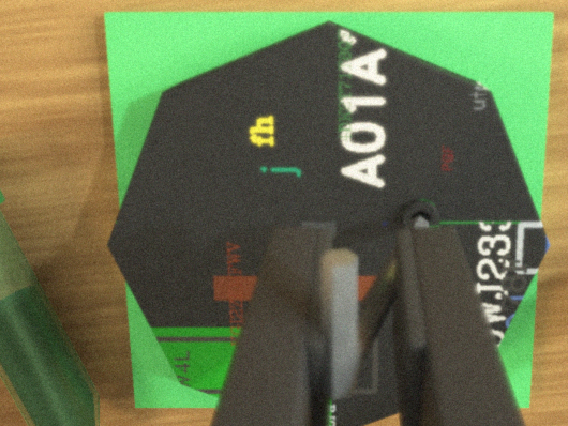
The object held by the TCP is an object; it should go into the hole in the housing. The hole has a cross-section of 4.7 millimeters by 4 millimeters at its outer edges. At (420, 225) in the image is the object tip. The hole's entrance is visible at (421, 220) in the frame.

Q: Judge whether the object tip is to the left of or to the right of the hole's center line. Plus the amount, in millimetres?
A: 0 mm

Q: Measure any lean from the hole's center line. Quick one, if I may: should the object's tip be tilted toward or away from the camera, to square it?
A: Toward

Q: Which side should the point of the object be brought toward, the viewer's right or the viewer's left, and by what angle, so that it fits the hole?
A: The viewer's left, 20°
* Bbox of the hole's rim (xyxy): [411, 210, 430, 230]
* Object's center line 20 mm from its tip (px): (391, 277)
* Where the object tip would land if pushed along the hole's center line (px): (418, 217)
